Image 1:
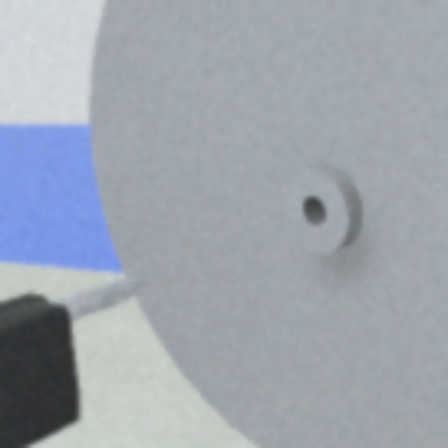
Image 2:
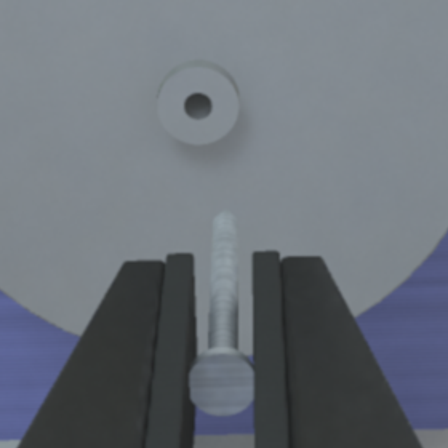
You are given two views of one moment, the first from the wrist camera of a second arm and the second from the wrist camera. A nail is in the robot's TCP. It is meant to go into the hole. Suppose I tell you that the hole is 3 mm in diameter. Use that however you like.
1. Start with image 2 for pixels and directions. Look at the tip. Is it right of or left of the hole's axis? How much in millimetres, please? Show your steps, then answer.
Tip at x=225, y=209, hole at x=198, y=106
Gap along the axis ≈ 28.5 mm
Pushed straight in, it lands at x=228, y=104
Its miss has a component of 30.3 px right
Scale that way ≈ 9.56 px/mm
Offset = 30.3 / 9.56 = 3.2 mm
=> right, 3.2 mm
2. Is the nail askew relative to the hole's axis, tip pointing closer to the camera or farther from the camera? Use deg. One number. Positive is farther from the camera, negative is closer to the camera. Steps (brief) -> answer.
Tip at x=225, y=209
30 mm back along its center line: x=222, y=375
If it were straight, that would be at x=222, y=373
The difference has a component of 2.1 px farther from the camera
At about 12.63 px/mm, that's 2.1 / 12.63 = 0.2 mm
Its back end leans asin(0.2 / 30) = 0° that way
=> 0
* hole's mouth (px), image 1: x=314, y=210
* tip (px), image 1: x=145, y=281
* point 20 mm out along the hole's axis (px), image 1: x=181, y=256
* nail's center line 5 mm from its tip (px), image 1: x=107, y=294
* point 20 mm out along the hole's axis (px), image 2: x=192, y=176
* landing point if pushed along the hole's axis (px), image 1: x=339, y=213
